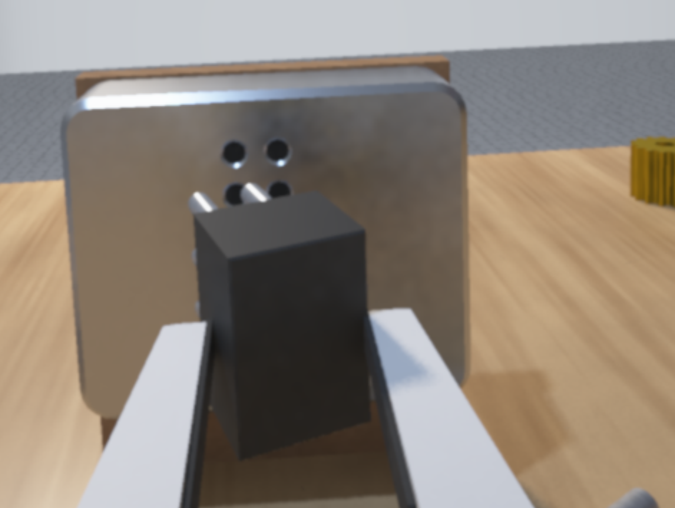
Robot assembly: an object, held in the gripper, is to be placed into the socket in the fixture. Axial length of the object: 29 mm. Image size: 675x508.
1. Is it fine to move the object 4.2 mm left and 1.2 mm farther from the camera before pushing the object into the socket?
Not yet. That move goes the wrong way. Swing the object's tail end 20 degrees left, pivoting on its tip. Move the object 4.2 mm right and 1.2 mm farther from the camera. Then guide it straight in.
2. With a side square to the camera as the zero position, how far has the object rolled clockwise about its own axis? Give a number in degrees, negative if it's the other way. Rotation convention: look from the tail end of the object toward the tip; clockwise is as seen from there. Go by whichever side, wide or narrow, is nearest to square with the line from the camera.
32
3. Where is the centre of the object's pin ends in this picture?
[228, 249]
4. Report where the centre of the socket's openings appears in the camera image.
[257, 194]
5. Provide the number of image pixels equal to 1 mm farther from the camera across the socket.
5.3
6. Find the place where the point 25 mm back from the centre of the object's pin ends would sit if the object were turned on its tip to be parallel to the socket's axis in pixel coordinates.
[218, 329]
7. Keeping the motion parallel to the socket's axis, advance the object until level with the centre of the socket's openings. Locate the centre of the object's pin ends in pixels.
[235, 187]
